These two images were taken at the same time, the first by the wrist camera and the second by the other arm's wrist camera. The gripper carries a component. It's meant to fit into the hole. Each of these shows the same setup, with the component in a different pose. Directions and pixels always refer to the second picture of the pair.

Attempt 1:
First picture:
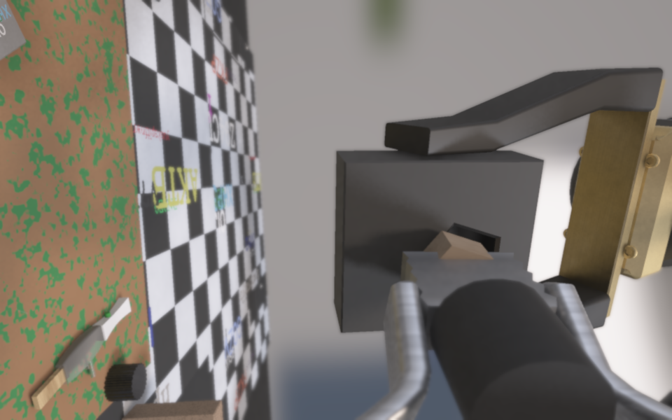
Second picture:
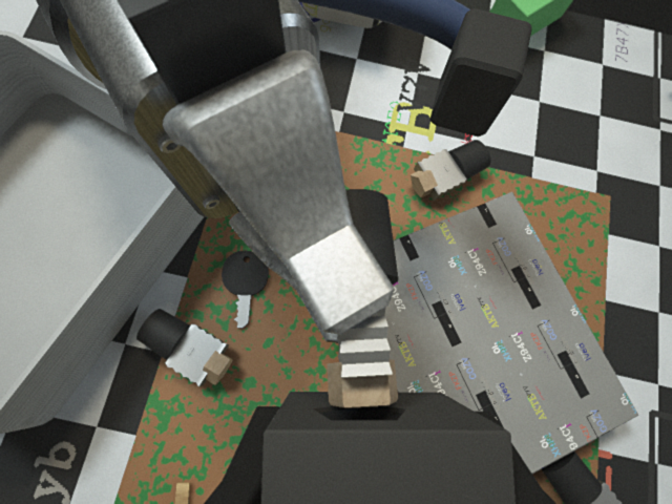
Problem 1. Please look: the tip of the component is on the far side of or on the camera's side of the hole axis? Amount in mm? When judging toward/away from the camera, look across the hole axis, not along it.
far side, 4.3 mm

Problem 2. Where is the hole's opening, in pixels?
(360, 411)

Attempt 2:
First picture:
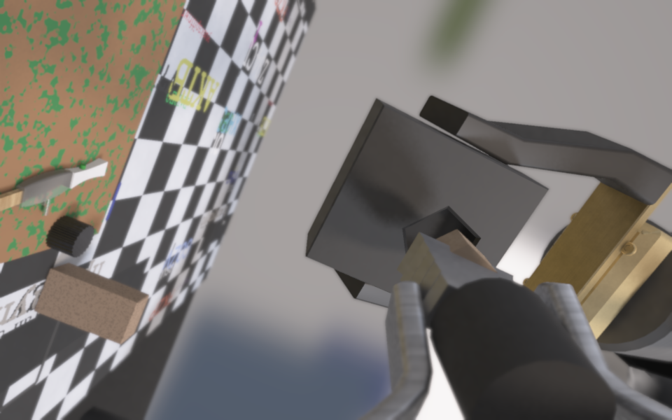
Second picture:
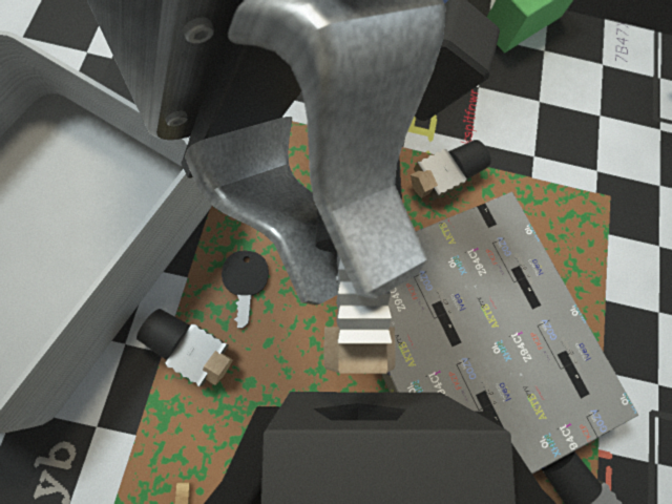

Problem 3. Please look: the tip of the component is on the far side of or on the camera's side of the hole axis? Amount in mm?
0.0 mm

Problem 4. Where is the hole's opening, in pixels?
(360, 411)

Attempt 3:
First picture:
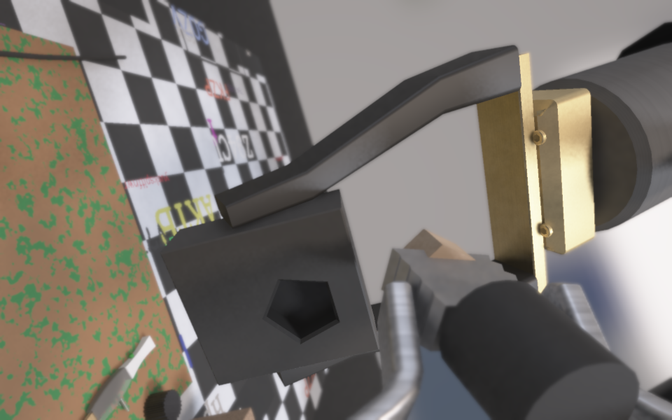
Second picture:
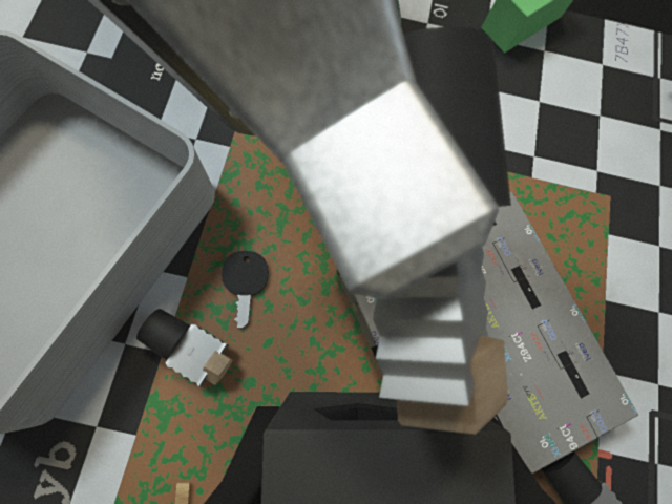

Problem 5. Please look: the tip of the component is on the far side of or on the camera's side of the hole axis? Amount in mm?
camera's side, 31.6 mm

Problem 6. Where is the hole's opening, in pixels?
(360, 411)
